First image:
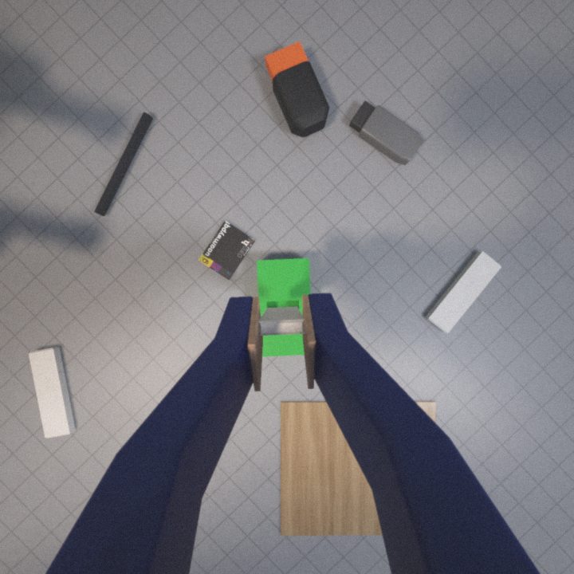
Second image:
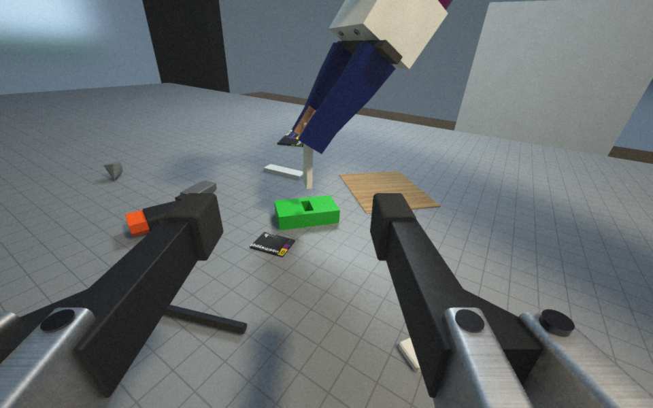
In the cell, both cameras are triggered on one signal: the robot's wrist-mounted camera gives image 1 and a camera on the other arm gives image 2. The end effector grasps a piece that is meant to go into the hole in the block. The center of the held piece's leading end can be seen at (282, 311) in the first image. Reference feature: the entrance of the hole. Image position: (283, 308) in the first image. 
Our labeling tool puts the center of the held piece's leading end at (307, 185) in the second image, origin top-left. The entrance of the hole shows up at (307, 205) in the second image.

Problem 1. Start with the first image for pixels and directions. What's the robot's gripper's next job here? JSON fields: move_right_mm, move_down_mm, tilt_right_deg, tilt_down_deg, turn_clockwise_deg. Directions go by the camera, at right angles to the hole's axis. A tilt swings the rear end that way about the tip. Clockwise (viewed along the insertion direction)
{"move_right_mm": 0.2, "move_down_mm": -0.1, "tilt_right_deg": 0, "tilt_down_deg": 0, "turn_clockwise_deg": 0}
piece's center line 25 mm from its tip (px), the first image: (282, 317)
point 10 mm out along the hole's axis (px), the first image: (282, 309)
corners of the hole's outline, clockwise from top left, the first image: (266, 301), (298, 300), (299, 314), (267, 316)
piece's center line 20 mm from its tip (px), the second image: (307, 166)
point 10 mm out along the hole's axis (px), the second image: (307, 197)
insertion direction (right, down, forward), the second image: [-0.04, 0.87, 0.50]
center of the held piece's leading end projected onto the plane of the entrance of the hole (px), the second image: (307, 205)
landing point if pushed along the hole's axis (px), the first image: (282, 308)
